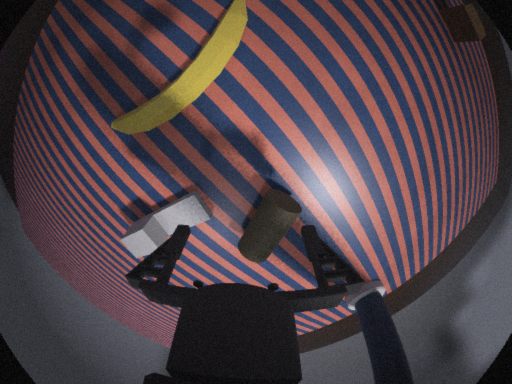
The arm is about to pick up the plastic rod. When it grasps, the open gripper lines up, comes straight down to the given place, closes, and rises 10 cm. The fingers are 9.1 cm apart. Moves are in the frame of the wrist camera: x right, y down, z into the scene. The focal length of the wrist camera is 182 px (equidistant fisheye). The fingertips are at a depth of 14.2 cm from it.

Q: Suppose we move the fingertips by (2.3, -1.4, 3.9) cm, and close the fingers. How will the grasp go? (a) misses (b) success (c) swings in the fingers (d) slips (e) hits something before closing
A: b

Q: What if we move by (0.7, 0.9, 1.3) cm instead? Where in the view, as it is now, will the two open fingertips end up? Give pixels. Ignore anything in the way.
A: (203, 236) and (304, 236)

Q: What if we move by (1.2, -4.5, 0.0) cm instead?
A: (203, 174) and (315, 173)

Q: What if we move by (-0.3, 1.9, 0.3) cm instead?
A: (190, 249) and (296, 250)

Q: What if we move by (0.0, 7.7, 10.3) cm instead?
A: (218, 266) and (281, 266)

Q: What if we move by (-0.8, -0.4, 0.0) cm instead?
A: (181, 223) and (291, 224)

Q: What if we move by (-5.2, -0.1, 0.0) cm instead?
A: (140, 224) and (236, 228)

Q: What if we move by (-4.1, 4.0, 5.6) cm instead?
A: (176, 250) and (251, 254)

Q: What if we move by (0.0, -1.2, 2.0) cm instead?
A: (197, 211) and (296, 211)
